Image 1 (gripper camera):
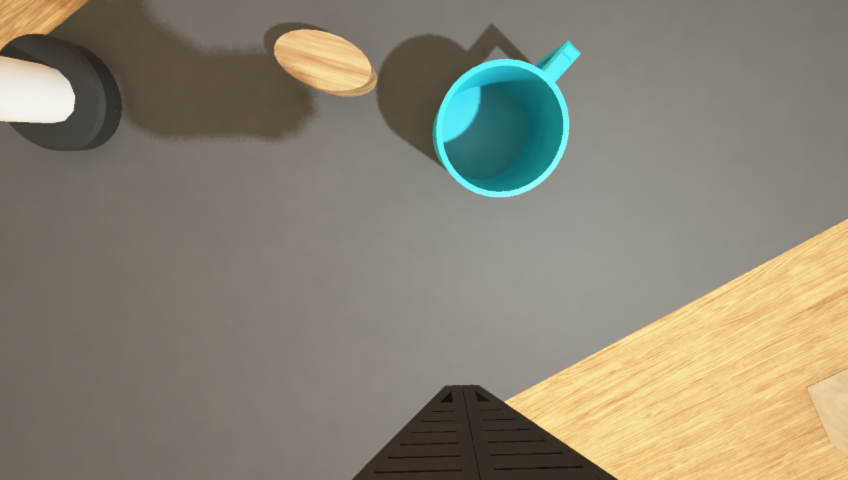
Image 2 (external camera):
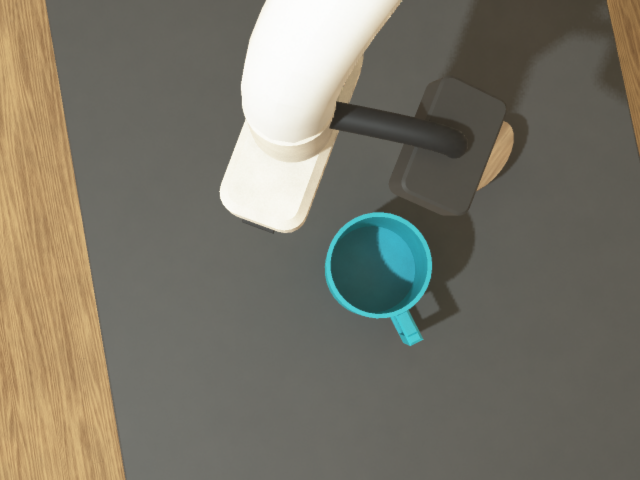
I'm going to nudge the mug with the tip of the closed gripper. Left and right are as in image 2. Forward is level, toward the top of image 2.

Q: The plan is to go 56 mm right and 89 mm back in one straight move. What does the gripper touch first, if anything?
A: Nothing
